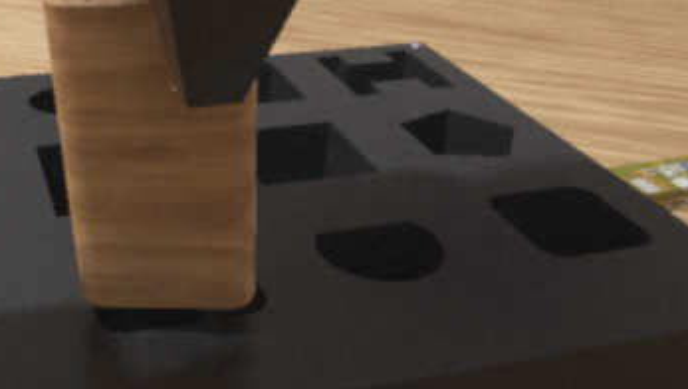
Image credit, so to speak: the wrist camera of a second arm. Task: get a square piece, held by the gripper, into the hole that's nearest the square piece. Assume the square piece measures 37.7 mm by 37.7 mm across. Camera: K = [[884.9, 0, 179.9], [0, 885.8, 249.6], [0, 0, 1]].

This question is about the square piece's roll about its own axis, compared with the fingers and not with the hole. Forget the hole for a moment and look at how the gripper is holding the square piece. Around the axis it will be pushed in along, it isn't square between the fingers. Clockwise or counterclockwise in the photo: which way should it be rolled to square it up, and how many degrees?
counterclockwise, 20 degrees
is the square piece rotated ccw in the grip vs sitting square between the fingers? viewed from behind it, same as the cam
no
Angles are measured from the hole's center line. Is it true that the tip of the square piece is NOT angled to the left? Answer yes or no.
yes
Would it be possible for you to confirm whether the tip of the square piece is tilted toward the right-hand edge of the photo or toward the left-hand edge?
It is tilted toward the right-hand edge.
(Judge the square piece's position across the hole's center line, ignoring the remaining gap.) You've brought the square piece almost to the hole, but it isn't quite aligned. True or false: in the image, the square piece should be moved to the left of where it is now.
True
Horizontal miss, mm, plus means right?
1.0 mm
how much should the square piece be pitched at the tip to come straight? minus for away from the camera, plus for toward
+3°
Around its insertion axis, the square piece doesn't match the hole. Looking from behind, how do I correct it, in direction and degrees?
Counter-clockwise by 20°
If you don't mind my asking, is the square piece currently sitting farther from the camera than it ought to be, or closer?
closer
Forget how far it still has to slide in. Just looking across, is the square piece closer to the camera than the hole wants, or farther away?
closer
